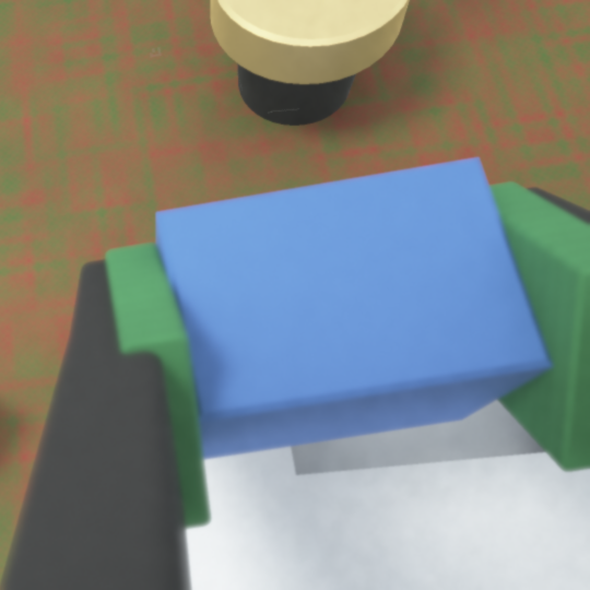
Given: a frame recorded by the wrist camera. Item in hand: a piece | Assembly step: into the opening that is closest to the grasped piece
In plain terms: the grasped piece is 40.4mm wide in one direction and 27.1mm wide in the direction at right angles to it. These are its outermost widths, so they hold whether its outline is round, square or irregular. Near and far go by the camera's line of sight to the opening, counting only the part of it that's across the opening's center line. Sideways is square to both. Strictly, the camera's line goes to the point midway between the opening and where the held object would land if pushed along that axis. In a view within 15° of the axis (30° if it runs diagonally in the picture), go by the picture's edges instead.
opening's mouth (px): (407, 374)
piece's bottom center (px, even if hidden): (301, 355)
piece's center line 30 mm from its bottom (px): (340, 288)
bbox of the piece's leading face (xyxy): [162, 259, 453, 456]
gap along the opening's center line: 0.028 m
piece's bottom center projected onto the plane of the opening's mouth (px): (285, 409)
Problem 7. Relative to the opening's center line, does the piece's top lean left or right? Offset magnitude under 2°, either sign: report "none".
right
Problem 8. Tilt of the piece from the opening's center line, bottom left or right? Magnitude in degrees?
left, 5°
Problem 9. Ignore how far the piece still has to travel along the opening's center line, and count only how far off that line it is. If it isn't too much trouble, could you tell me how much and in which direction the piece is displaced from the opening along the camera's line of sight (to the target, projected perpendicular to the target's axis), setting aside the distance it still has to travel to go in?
17 mm toward the camera
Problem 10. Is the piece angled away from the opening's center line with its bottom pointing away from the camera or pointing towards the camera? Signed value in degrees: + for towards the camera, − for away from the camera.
-4
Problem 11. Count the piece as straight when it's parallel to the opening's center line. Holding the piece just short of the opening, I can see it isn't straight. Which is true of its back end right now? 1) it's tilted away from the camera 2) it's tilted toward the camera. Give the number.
2
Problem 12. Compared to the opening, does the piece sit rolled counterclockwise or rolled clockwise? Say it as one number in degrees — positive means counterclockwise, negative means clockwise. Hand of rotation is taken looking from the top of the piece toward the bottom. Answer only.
4
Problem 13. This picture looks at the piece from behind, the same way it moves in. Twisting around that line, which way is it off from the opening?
Counterclockwise.
